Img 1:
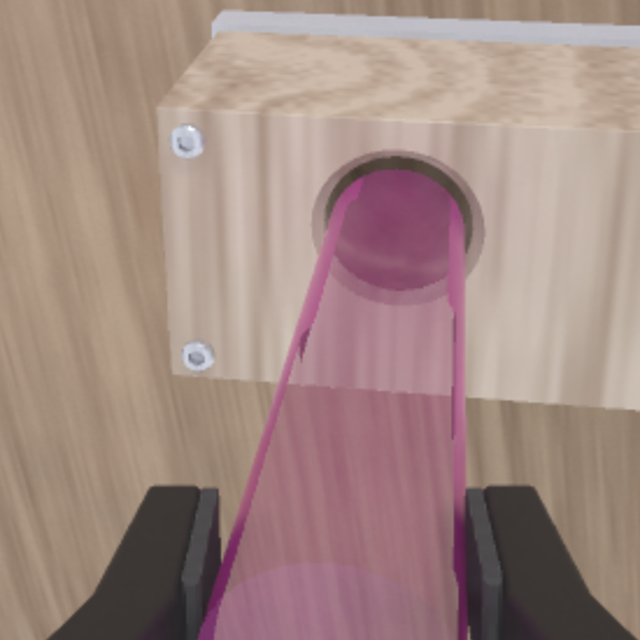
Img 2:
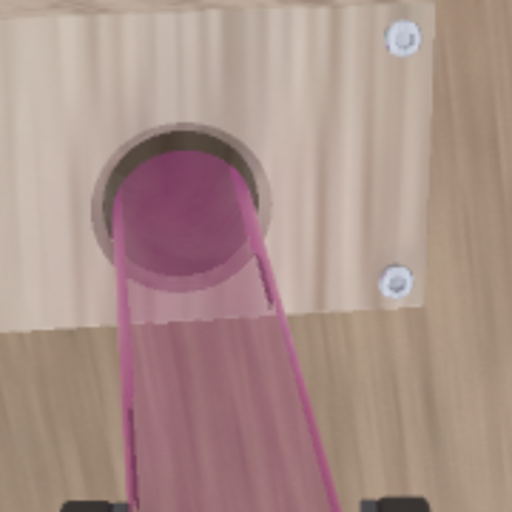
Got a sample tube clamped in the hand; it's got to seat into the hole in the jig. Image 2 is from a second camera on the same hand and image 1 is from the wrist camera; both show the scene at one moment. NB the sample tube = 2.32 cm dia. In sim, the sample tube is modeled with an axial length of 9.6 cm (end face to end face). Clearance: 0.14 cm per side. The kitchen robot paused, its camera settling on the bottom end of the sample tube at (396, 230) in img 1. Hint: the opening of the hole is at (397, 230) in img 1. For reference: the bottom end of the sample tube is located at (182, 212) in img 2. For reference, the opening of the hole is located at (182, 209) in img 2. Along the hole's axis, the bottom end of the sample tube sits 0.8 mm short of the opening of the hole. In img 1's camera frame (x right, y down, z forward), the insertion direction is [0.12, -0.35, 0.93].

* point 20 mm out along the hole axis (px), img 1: (388, 289)
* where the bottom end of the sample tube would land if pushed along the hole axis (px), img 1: (397, 228)
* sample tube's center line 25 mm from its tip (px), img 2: (195, 288)
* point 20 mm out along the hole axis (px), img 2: (193, 258)
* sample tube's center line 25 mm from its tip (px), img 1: (386, 296)
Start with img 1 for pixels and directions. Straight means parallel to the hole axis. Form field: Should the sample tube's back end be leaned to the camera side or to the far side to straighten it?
The back end should be leaned 4° to the far side.
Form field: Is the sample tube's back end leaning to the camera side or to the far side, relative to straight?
The back end leans 4° to the camera side.
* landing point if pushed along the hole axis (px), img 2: (182, 210)
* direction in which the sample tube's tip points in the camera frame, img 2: [-0.11, -0.35, 0.93]
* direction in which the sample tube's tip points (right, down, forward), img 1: [0.11, -0.28, 0.95]
